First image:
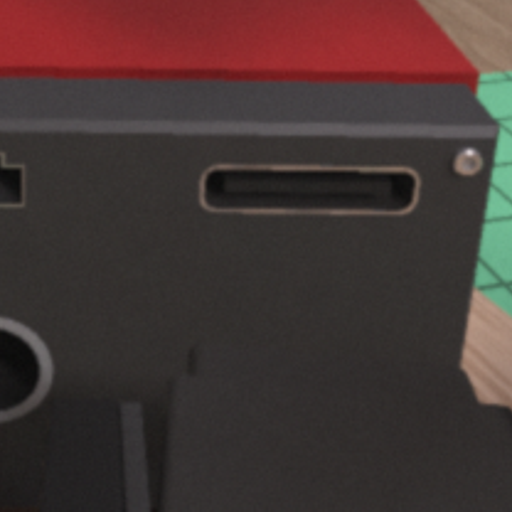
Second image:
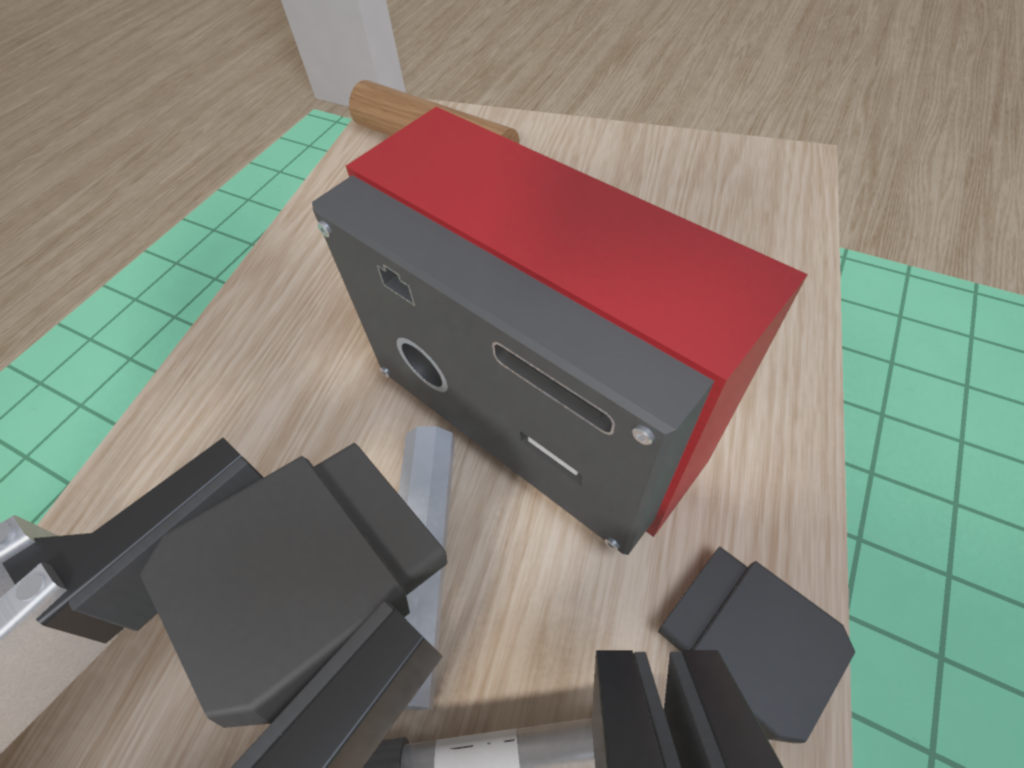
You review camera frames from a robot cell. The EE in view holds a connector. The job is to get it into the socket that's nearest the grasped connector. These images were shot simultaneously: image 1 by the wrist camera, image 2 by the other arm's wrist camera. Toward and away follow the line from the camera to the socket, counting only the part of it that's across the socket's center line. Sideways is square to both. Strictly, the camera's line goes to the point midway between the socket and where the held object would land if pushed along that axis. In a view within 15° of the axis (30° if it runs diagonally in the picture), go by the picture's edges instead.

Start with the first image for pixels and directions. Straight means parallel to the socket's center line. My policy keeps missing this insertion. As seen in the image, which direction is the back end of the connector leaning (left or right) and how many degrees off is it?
Left, 4 degrees

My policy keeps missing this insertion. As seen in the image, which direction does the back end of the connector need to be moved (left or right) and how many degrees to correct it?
Right, 4 degrees

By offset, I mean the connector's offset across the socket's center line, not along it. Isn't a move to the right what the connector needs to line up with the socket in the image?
Yes

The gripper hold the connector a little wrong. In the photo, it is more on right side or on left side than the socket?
Left side

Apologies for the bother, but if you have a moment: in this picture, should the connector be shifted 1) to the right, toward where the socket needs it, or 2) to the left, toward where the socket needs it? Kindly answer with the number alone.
1

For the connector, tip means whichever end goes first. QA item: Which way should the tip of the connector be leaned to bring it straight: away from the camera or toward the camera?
The tip should be leaned 12° toward the camera.
